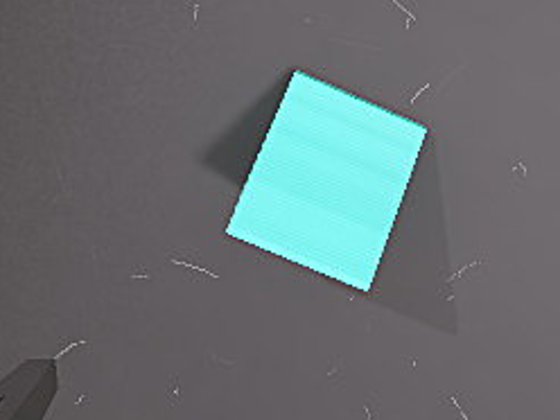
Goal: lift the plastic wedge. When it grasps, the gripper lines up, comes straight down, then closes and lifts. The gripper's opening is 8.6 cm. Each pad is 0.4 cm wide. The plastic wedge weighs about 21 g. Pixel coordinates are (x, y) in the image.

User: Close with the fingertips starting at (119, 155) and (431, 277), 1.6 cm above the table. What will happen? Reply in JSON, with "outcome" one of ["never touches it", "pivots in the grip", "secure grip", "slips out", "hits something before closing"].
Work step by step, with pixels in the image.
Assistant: Way in: clear.
The fingers overlap it by 1.4 cm from their tips.
Width at the pads: 3.8 cm
Once gripped, the pads press on it head-on.
Weight: about 21 g
Center of mass: (323, 188), 1.0 cm horizontally from the middle of where it's gripped
The pads can hold that.
Answer: {"outcome": "secure grip"}
